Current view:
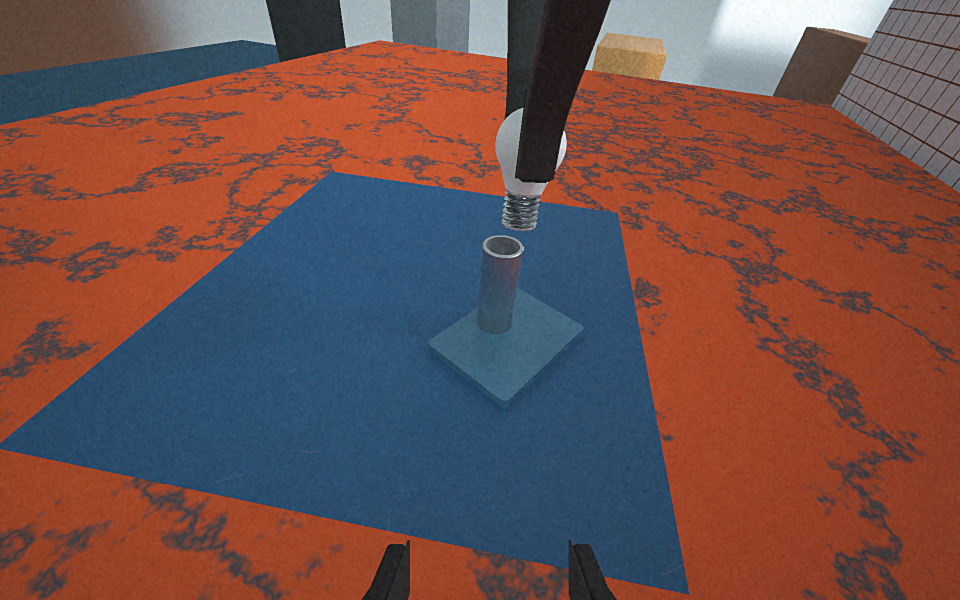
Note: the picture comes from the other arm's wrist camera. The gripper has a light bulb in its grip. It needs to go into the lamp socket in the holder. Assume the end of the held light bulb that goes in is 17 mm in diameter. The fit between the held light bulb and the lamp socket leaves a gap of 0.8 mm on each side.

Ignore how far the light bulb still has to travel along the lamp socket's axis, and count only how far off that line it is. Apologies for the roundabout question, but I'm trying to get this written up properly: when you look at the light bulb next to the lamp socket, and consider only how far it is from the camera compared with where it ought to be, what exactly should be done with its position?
Move it farther from the camera

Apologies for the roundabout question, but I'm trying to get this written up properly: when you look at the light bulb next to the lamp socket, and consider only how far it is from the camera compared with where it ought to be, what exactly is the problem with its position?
It's too close to the camera

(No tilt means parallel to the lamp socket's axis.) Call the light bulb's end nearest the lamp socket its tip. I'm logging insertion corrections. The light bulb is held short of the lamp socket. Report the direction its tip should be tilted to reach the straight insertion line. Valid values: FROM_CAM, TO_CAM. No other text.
FROM_CAM

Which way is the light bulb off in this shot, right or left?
It's off to the right.
